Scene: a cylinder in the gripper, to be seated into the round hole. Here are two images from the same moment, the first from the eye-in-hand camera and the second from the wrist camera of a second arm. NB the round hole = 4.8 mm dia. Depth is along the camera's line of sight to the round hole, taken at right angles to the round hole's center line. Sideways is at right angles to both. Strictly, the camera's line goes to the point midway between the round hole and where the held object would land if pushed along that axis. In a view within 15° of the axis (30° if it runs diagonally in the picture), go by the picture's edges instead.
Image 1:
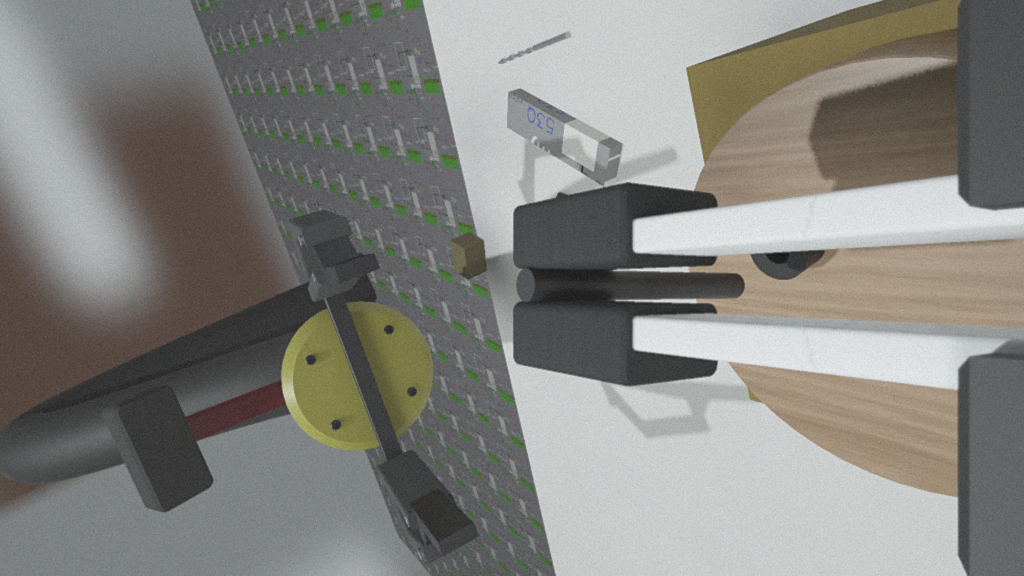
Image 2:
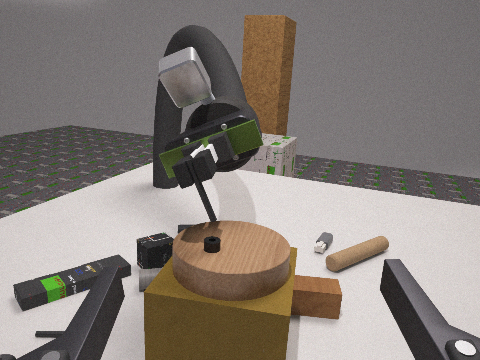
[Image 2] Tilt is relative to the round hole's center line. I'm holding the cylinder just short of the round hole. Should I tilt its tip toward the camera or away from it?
Away from the camera.
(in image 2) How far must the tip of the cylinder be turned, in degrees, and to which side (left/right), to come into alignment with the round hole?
24 degrees, left
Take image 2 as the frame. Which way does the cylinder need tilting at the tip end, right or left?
Left
